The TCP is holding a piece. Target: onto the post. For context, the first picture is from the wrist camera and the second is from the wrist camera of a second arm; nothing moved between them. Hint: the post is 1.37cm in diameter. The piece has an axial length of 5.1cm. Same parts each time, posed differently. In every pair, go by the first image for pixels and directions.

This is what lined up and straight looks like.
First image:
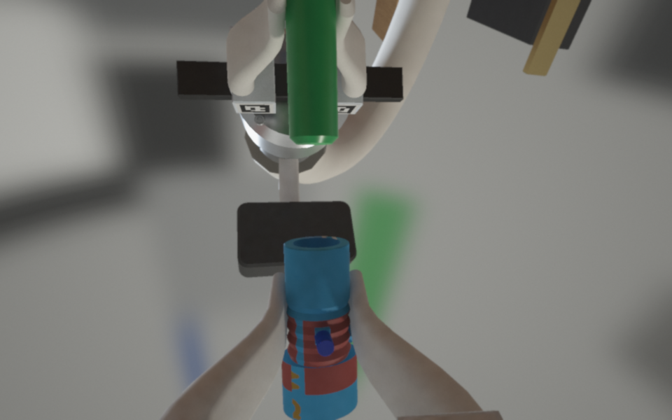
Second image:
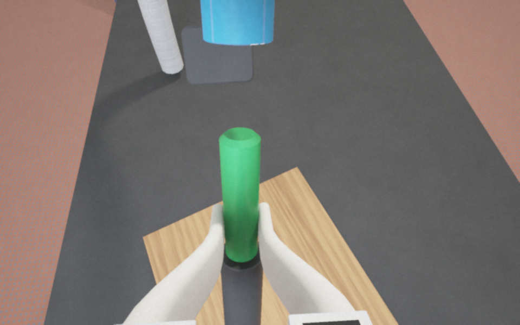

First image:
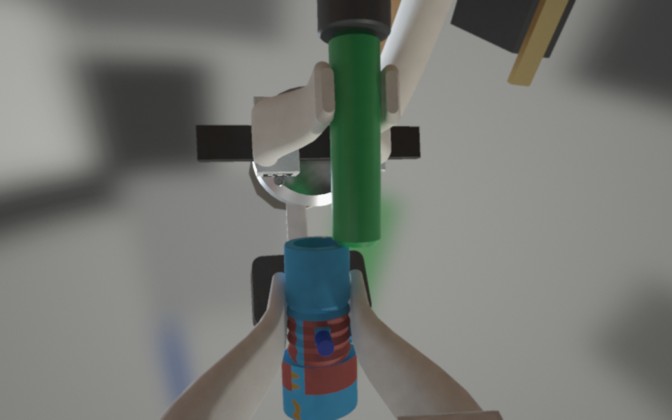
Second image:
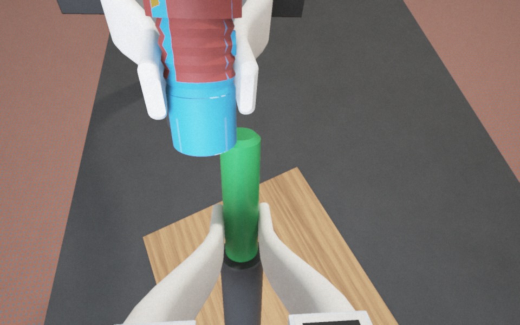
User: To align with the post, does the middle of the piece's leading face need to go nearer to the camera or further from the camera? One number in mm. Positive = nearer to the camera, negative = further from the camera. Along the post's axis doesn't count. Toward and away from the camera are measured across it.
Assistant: 3.5
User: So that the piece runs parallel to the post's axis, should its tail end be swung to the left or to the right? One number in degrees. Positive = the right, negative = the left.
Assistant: 0.0
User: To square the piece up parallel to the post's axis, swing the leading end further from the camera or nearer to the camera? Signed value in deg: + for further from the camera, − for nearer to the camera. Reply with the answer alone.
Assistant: 0.0

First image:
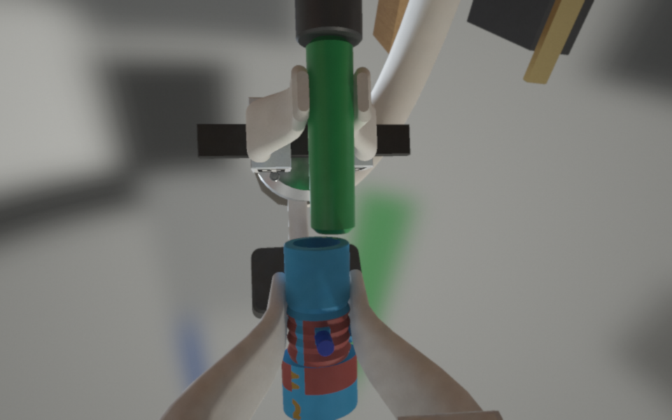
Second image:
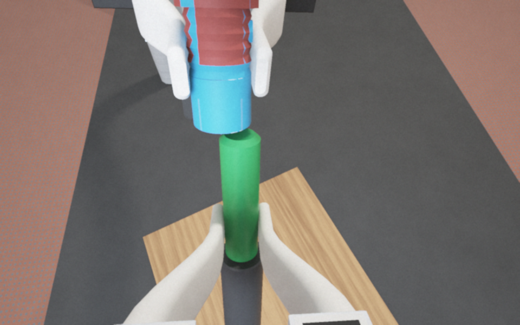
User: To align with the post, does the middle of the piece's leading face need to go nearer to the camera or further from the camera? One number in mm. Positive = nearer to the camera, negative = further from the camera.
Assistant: -5.6
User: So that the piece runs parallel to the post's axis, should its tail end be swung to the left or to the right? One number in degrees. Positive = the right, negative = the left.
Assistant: 0.0
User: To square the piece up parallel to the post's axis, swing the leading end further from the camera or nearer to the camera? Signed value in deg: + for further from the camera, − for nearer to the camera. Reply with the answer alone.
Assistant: 0.0

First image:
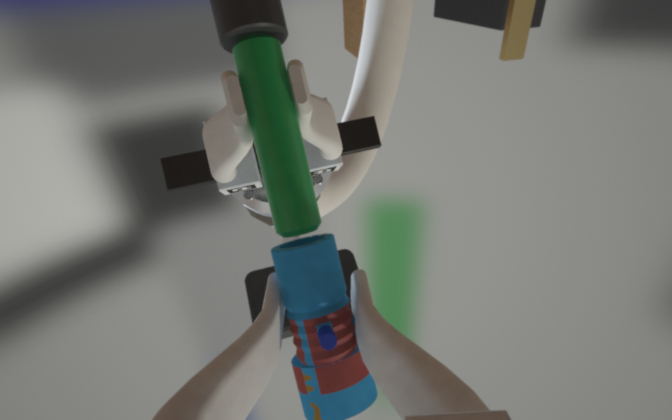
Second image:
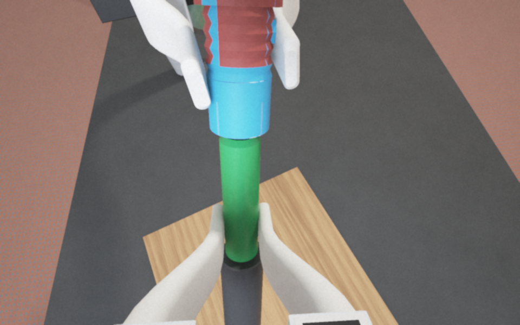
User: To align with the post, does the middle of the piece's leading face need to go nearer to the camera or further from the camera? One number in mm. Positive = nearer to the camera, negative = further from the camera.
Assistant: 0.0
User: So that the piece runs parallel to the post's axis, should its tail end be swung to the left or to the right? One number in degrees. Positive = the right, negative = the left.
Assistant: -0.4
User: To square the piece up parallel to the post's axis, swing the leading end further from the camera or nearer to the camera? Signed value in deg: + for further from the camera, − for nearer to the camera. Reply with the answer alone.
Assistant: 0.0

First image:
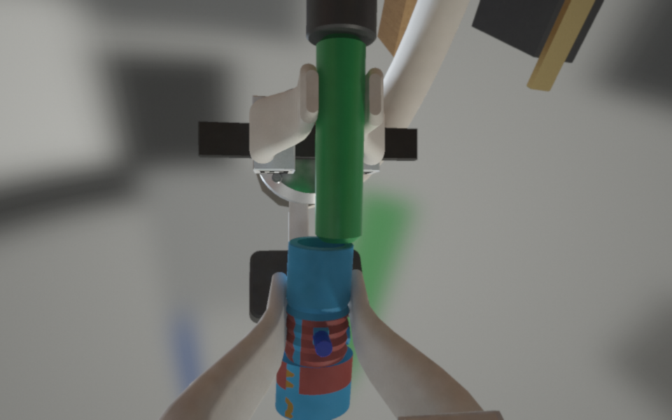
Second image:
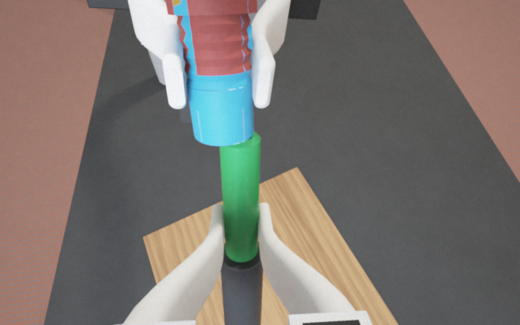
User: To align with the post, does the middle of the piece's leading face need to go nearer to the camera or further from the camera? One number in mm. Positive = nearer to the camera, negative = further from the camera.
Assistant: 0.0
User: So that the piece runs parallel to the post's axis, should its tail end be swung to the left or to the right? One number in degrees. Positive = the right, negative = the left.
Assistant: 2.4
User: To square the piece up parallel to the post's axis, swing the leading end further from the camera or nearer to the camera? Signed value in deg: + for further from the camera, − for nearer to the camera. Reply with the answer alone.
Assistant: 0.0
